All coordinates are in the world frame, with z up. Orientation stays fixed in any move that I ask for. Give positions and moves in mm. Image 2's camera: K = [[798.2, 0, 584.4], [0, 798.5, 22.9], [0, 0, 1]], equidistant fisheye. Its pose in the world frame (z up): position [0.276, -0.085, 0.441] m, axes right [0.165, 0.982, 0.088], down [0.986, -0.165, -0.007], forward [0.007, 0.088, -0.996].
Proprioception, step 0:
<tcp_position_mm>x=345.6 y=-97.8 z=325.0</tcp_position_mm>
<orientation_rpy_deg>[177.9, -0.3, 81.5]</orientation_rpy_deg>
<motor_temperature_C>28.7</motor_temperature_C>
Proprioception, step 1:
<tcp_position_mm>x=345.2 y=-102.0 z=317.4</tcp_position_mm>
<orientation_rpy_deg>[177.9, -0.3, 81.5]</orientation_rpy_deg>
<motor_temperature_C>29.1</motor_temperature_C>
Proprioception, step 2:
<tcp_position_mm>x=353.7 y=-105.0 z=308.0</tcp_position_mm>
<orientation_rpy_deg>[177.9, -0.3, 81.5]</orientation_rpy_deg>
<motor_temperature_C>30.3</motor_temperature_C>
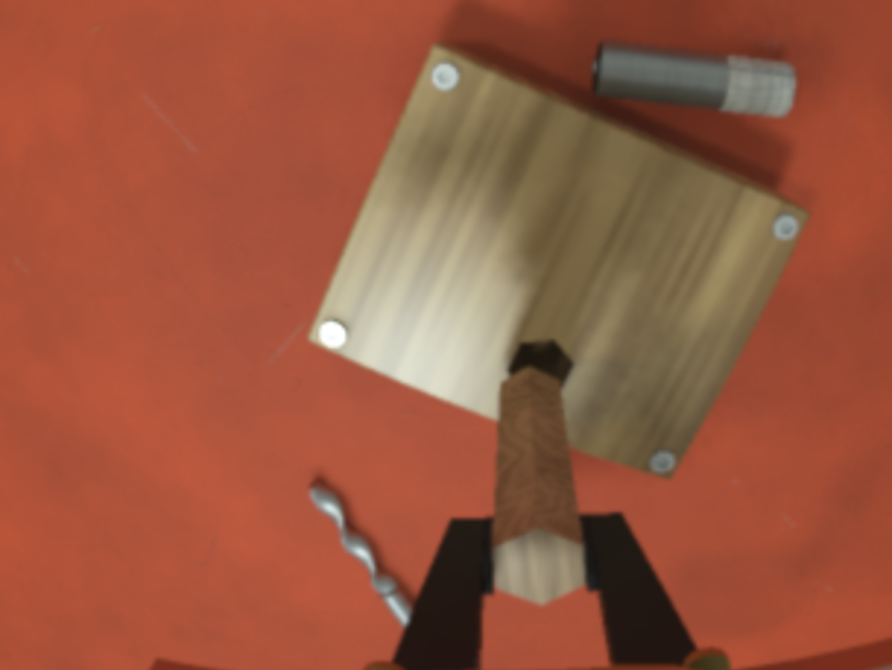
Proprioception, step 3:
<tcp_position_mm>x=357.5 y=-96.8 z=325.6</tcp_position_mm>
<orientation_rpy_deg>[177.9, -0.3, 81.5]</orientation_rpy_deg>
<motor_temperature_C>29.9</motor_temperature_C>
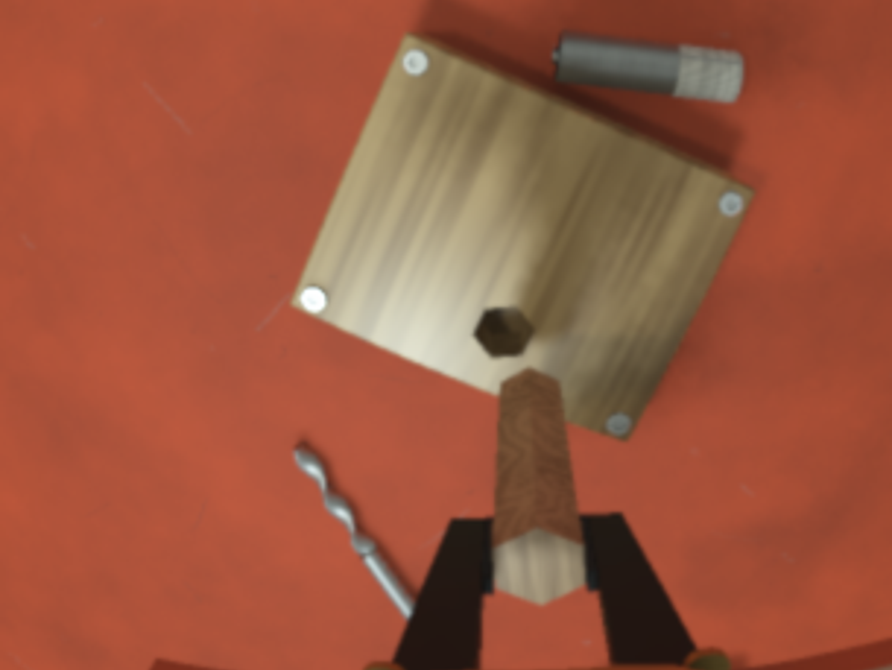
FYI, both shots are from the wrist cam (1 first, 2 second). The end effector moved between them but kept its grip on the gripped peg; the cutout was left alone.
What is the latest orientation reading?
[177.9, -0.3, 81.5]

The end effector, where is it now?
x=357.5 y=-96.8 z=325.6

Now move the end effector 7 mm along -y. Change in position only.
x=0.0 y=-7.0 z=0.0
